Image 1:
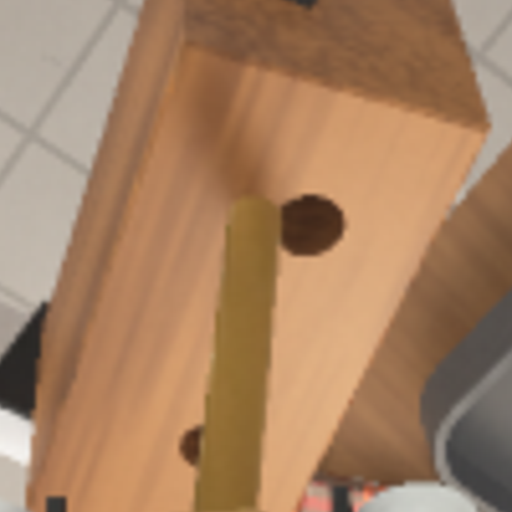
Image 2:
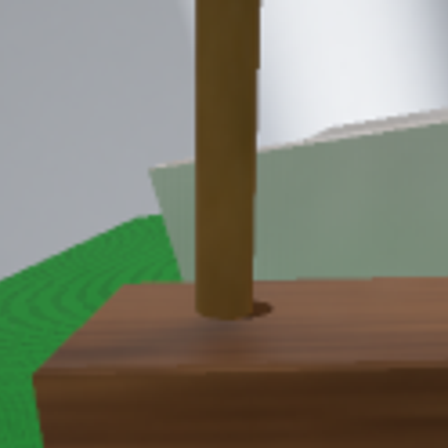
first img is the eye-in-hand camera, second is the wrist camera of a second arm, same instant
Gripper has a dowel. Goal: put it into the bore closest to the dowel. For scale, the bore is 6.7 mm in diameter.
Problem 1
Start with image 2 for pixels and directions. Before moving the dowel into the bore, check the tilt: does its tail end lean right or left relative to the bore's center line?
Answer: Right
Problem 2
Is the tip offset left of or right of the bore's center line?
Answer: Left
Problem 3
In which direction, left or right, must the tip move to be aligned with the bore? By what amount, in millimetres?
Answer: Right, 1 mm
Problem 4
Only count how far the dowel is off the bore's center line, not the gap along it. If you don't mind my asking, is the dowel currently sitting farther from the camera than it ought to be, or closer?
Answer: closer
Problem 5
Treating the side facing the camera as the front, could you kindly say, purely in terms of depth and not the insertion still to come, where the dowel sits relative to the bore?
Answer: In front of it
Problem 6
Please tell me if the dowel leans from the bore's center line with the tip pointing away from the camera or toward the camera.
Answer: Away
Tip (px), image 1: (255, 218)
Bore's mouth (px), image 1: (308, 226)
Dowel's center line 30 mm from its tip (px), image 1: (230, 459)
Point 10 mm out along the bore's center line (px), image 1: (316, 290)
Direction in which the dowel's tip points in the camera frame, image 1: [0.11, -0.75, 0.65]
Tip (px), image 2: (223, 309)
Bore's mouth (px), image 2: (237, 310)
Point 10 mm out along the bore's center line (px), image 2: (228, 199)
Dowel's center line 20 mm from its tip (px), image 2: (227, 66)
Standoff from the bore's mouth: 1 mm
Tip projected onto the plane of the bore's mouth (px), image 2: (225, 326)
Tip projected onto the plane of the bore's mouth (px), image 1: (254, 209)
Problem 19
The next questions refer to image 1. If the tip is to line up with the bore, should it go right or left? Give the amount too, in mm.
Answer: Right, 5 mm
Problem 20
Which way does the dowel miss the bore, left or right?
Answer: left
